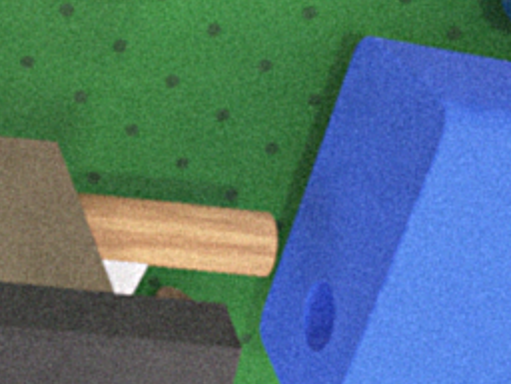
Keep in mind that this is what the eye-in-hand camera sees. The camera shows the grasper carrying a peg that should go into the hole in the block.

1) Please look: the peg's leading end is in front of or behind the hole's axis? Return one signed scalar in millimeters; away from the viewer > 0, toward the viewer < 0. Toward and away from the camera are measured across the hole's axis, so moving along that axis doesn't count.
1
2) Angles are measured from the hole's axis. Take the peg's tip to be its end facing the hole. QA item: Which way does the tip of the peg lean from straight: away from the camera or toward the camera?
The tip leans 2° toward the camera.
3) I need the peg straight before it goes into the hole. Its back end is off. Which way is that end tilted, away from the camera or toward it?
Away from the camera.
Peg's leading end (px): x=265, y=244
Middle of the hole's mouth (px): x=318, y=315
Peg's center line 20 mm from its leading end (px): x=156, y=233
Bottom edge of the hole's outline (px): x=314, y=351
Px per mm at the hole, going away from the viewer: 2.5
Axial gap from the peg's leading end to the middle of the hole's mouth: 11 mm
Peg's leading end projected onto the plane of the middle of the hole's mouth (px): x=321, y=253
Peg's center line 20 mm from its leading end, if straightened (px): x=158, y=226
